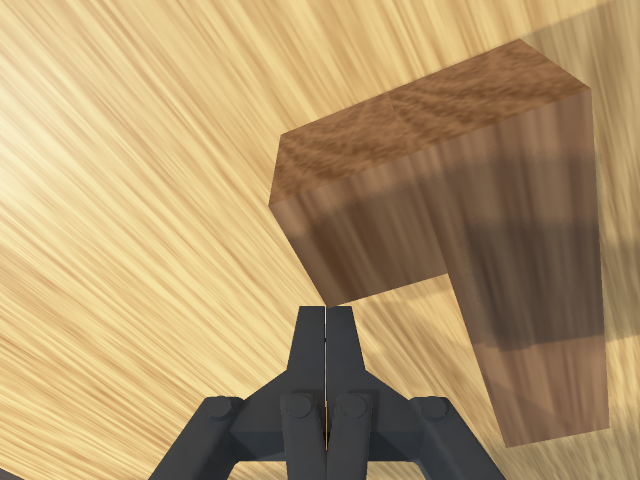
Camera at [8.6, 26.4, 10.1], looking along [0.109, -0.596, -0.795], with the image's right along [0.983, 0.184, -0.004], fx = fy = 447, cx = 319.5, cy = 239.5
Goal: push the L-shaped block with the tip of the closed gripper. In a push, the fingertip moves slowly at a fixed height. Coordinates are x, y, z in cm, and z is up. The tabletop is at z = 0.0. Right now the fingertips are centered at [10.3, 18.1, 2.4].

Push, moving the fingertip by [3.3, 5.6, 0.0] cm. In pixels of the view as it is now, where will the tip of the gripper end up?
[557, 142]

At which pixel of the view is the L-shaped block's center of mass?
[483, 264]

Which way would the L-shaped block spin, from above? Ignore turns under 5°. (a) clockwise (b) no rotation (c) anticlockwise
a

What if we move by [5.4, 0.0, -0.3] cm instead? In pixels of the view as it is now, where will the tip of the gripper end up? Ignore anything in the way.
[520, 339]

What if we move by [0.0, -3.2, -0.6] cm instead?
[304, 379]

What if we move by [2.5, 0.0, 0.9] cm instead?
[427, 362]

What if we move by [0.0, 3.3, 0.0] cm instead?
[355, 215]

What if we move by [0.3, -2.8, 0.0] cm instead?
[316, 388]
